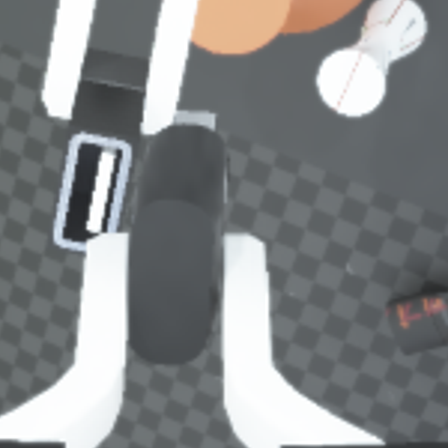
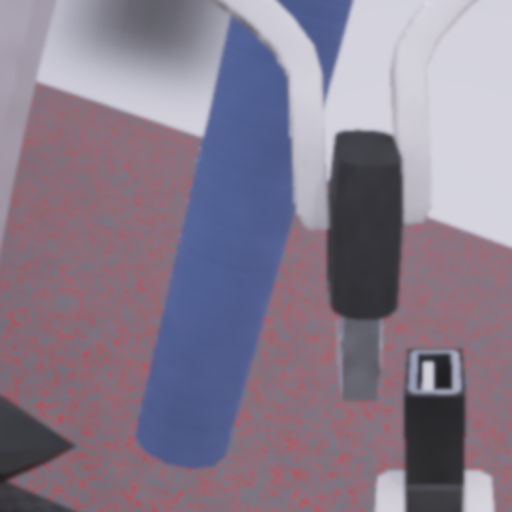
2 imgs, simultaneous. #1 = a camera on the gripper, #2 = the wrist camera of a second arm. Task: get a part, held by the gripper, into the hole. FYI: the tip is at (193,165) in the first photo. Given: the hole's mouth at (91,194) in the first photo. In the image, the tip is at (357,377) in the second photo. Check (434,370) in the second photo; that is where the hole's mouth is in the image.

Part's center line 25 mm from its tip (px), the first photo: (174,261)
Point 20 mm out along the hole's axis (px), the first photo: (75,289)
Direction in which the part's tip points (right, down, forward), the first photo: [0.11, -0.19, 0.98]
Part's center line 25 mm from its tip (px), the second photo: (365,186)
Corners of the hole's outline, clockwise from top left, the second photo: (417,353), (451,353), (453,390), (416,390)
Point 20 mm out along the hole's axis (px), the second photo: (435,225)
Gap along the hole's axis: 2 mm
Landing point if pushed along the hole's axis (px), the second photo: (357,392)
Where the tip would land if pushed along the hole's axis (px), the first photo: (193,156)
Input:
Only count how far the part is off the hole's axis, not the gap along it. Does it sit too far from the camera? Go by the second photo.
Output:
No.
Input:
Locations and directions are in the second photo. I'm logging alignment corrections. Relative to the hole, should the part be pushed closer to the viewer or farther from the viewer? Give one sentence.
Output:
It should be pushed farther from the viewer.
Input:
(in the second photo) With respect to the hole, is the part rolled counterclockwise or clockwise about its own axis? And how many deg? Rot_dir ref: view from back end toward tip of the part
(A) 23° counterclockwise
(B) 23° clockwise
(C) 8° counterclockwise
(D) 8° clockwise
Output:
C
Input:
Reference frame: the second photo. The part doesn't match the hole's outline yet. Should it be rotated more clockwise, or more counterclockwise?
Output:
It should be rotated more clockwise.
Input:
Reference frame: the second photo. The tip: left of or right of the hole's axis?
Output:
Left
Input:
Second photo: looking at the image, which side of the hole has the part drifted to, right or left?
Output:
left
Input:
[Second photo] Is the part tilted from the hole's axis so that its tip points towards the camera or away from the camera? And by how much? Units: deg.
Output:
Away, 5°
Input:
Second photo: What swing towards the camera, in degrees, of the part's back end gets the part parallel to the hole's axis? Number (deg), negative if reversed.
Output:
-5
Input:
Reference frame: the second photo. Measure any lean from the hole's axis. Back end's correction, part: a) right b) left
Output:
b
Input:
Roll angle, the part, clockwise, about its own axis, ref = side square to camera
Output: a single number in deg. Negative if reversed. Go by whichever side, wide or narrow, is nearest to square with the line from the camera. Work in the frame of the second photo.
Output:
-5
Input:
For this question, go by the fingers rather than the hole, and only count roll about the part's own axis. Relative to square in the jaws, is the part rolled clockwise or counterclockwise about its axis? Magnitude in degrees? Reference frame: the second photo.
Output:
Clockwise, 2°
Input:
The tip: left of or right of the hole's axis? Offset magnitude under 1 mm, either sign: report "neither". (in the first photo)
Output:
Right
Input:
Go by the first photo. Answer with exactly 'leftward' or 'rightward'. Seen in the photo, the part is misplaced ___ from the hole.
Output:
rightward
